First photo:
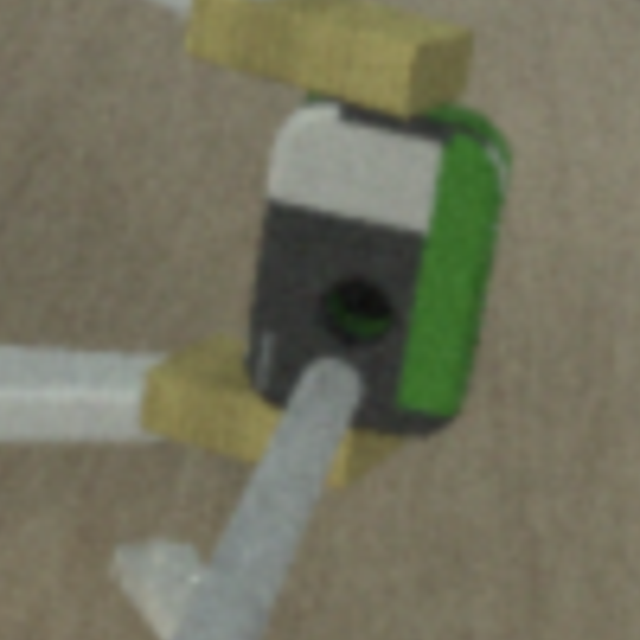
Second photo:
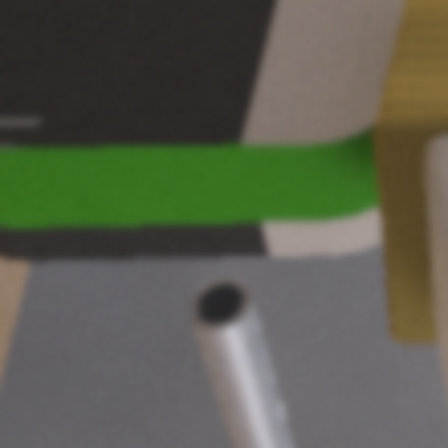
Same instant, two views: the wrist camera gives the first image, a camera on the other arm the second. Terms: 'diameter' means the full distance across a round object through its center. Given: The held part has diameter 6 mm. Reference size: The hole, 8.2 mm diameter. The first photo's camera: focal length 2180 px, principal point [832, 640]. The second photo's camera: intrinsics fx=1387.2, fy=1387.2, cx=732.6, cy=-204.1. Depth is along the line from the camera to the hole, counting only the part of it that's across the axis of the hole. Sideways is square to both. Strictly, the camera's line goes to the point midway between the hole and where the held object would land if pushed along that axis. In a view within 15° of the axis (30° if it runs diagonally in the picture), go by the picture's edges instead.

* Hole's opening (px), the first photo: [357, 315]
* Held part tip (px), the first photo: [331, 386]
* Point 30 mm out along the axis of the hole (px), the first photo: [319, 396]
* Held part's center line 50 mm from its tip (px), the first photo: [246, 573]
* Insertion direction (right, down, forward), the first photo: [-0.07, -0.41, 0.91]
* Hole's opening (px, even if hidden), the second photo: [168, 147]
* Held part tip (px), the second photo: [220, 303]
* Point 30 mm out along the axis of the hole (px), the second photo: [226, 330]
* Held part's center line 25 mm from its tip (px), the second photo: [257, 426]
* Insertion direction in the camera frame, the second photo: [0.06, -0.78, -0.63]
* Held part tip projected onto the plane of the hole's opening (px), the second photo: [169, 141]
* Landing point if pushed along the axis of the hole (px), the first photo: [362, 316]
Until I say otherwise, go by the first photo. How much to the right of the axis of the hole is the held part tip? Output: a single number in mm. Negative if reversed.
0.6
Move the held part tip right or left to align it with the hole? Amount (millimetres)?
Left, 0.6 mm
